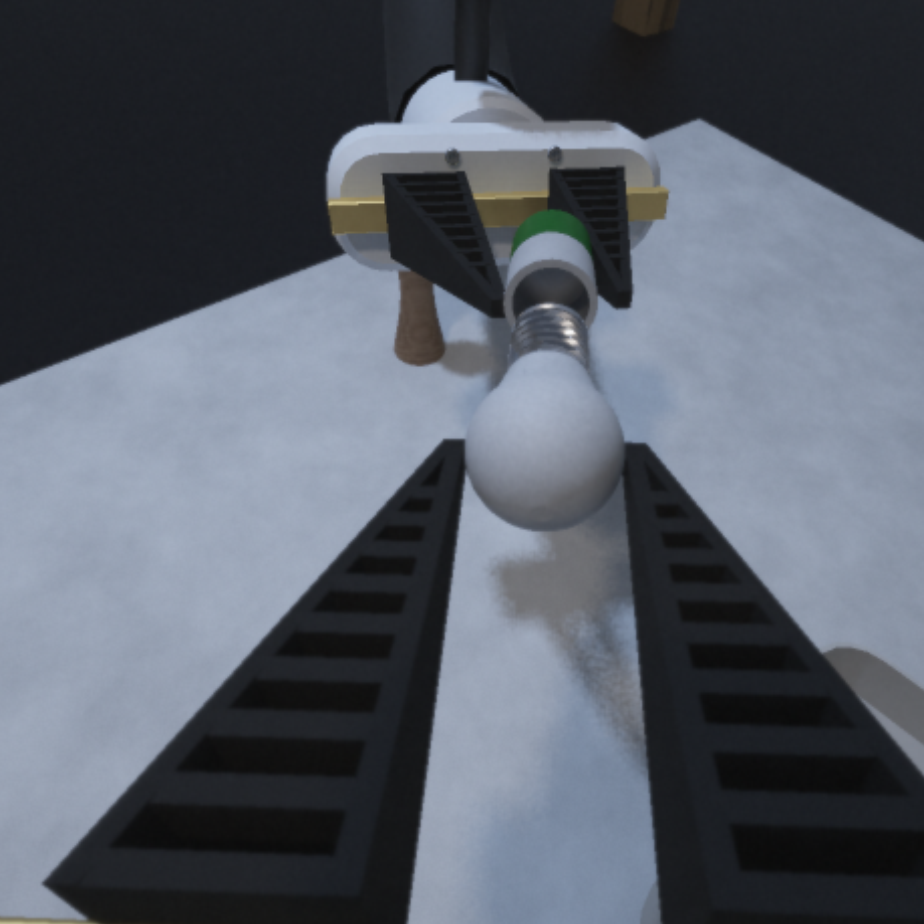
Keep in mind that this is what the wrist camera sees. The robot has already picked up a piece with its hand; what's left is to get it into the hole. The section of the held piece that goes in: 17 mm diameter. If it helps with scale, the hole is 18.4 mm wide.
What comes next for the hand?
Tilt the piece's rear end 9.1 deg to the near side, pivoting on its leading end. Then guide it straight in.
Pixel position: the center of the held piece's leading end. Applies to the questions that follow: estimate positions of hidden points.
(550, 334)
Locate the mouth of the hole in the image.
(550, 305)
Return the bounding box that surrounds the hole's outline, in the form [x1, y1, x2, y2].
[512, 267, 589, 339]
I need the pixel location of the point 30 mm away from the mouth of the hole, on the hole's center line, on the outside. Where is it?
(549, 369)
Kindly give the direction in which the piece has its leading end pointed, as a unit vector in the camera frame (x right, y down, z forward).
[0.05, -0.71, 0.70]
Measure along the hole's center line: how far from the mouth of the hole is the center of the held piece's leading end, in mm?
15 mm
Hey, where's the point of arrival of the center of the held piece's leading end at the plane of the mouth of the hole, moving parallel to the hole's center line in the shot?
(550, 305)
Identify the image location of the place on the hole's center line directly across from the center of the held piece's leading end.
(550, 334)
